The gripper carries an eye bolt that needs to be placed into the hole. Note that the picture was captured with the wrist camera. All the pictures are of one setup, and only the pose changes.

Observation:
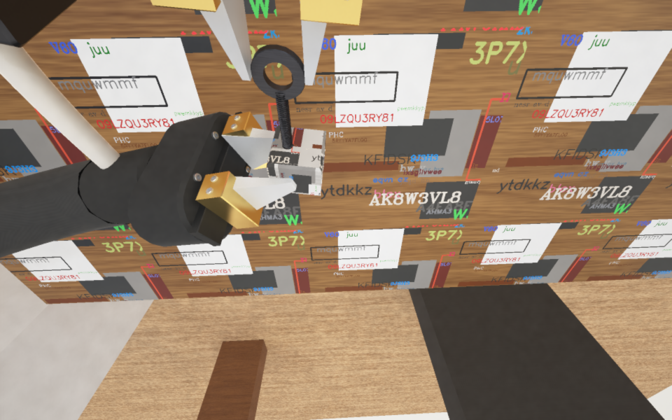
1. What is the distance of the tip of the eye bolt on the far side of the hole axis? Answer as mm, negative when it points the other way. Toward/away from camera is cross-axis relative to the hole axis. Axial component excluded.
0.1

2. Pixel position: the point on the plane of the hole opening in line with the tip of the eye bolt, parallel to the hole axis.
(287, 145)

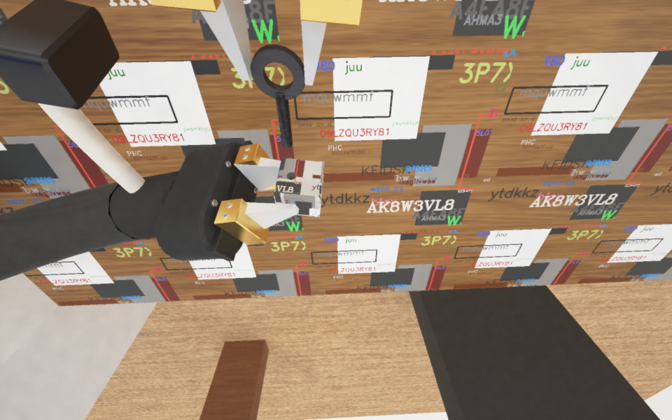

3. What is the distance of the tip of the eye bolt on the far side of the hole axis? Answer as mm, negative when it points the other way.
0.0

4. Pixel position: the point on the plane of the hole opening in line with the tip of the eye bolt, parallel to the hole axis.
(291, 175)

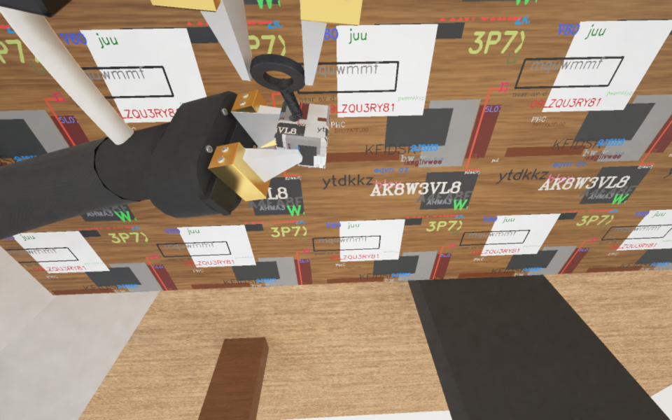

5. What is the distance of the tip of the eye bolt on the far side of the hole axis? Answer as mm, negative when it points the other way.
-1.1

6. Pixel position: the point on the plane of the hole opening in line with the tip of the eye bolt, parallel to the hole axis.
(298, 119)

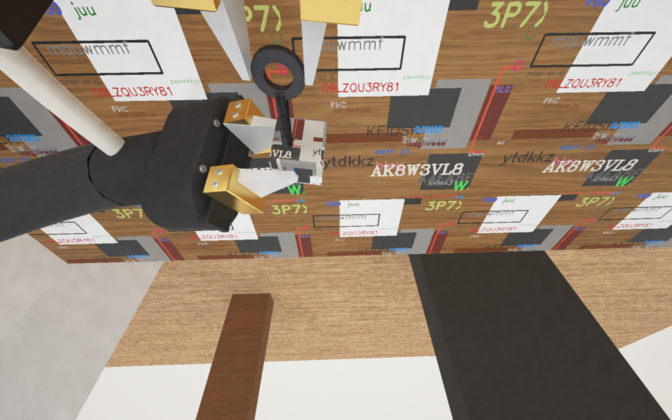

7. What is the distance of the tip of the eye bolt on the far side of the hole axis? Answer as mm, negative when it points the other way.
-4.7

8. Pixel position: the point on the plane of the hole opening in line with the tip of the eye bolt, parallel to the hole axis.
(287, 145)

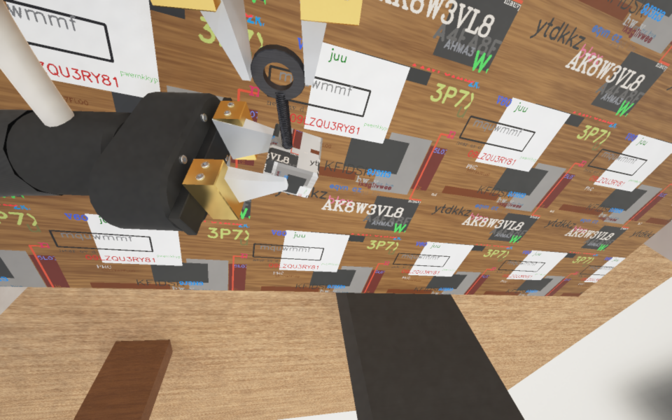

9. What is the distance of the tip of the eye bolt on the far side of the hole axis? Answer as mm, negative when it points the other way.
-2.0

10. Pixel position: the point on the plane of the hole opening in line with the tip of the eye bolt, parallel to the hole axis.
(286, 147)

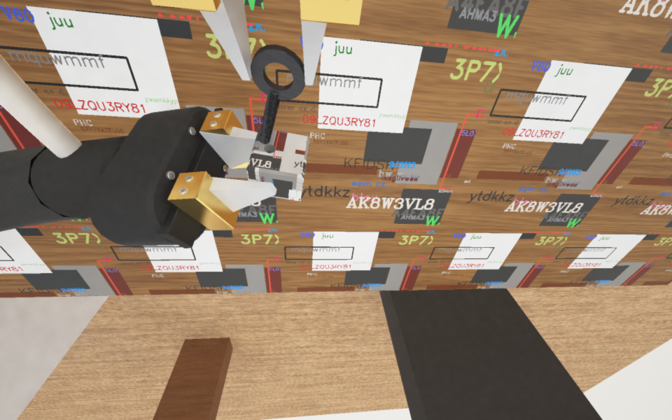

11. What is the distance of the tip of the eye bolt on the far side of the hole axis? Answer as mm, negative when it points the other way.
5.3

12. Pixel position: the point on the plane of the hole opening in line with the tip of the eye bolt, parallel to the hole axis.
(264, 141)
